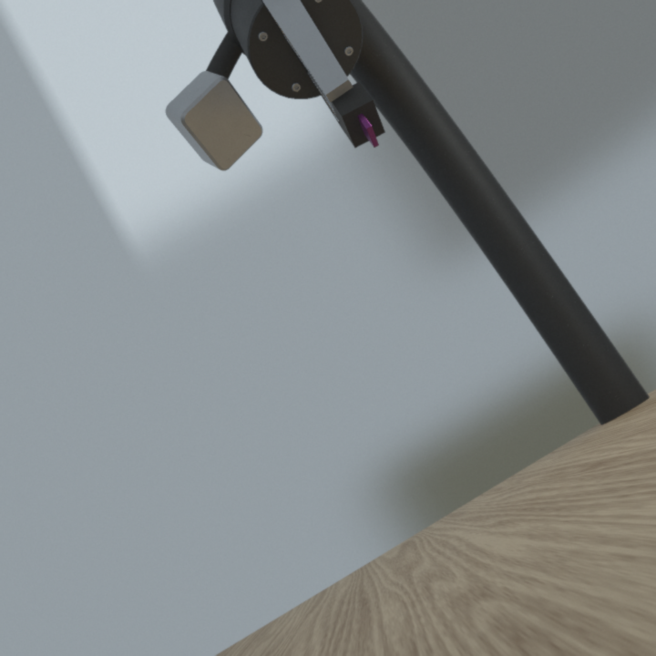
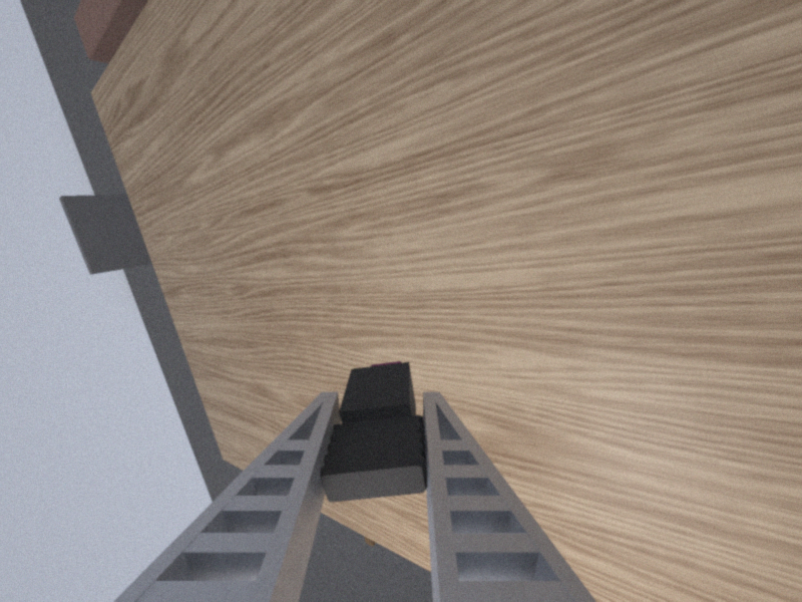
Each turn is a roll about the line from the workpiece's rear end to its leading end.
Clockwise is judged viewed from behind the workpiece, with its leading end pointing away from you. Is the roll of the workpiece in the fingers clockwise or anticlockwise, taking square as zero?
Anticlockwise
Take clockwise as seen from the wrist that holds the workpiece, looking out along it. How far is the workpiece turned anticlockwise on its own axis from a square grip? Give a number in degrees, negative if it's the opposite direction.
8
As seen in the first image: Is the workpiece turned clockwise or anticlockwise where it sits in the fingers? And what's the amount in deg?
8 degrees clockwise
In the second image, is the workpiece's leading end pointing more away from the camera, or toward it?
Away
